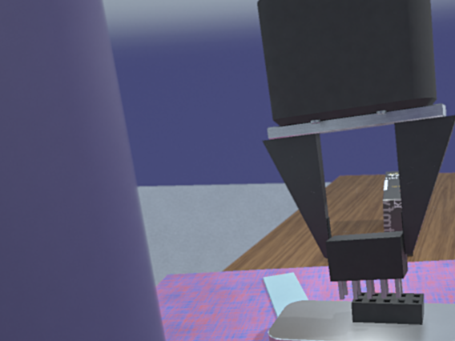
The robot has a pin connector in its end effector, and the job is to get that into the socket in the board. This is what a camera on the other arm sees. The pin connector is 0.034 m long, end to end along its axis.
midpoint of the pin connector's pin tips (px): (371, 296)
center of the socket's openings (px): (387, 297)
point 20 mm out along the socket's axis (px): (386, 265)
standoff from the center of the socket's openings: 3 mm
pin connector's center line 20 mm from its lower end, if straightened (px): (369, 262)
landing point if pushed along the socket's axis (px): (371, 301)
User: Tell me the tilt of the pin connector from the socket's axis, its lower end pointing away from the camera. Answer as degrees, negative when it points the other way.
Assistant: -8
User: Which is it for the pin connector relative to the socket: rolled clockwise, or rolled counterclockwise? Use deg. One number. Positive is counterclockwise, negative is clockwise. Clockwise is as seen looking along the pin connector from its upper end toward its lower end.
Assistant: -2
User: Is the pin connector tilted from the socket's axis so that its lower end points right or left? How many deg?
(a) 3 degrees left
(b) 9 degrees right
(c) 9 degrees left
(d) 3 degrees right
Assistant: d
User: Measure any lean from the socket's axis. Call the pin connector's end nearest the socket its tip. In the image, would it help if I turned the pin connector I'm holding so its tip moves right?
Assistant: No
